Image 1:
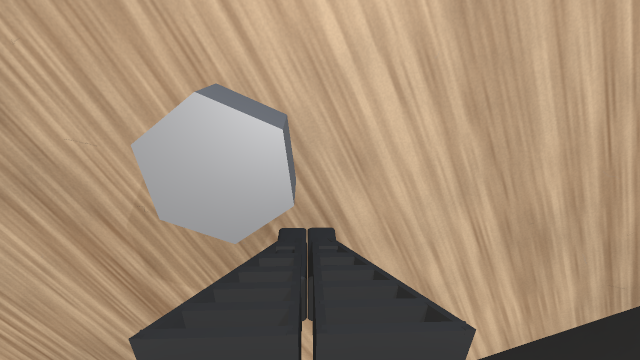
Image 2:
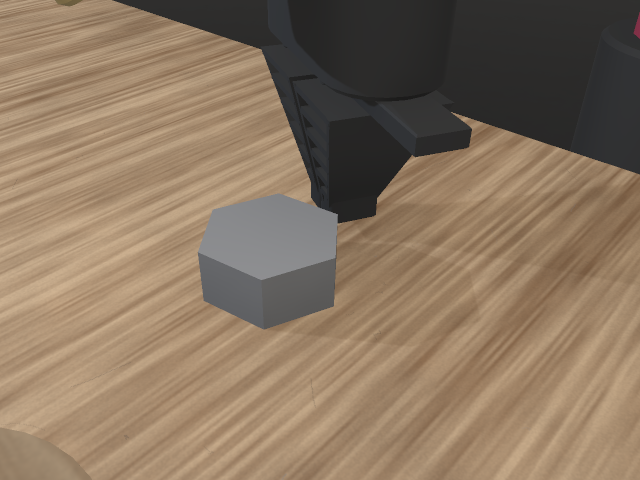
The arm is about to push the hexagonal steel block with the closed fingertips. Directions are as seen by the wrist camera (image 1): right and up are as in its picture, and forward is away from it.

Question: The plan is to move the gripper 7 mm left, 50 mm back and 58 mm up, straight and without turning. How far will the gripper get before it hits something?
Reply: About 7 mm
